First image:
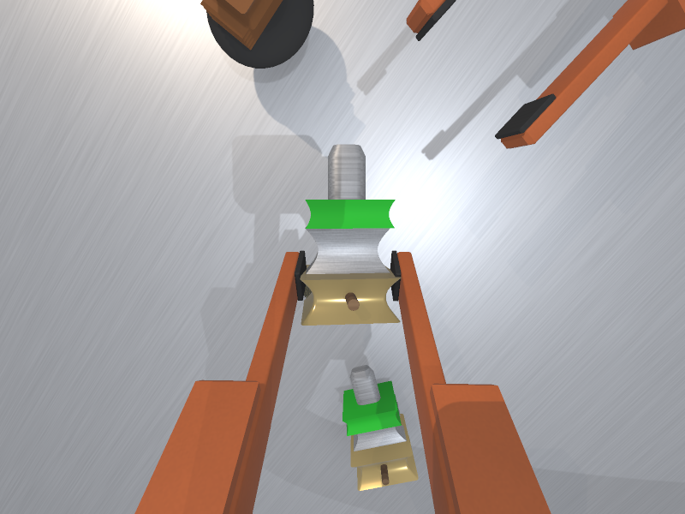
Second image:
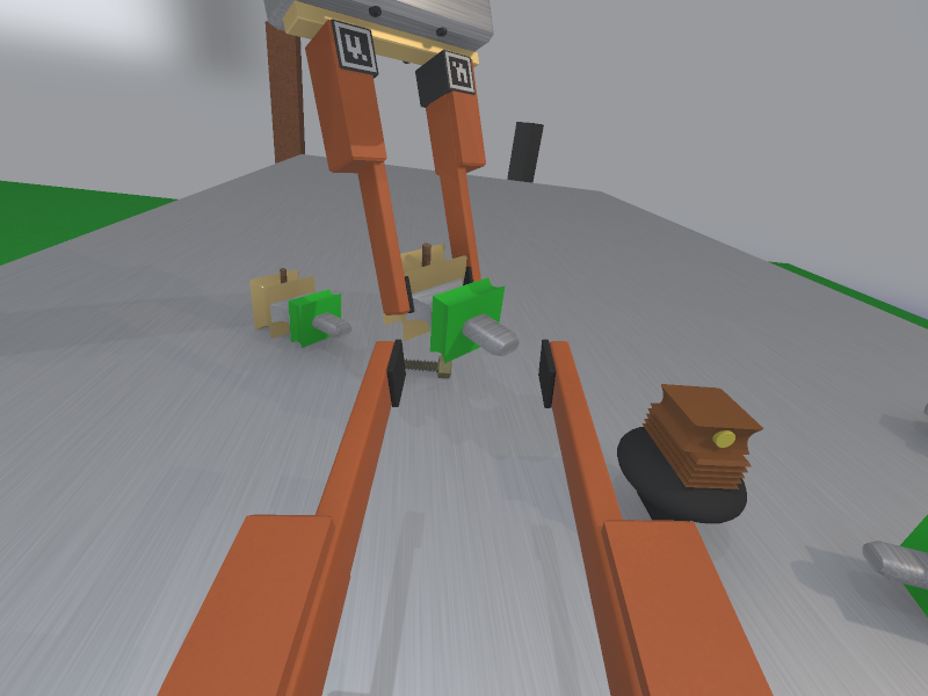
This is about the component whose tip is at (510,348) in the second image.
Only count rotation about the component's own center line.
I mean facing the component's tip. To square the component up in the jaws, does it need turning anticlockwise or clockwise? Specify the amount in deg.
Clockwise, 7°

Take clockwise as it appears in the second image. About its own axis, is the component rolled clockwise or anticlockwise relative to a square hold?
Anticlockwise

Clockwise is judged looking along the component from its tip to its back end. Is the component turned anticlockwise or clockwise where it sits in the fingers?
Anticlockwise
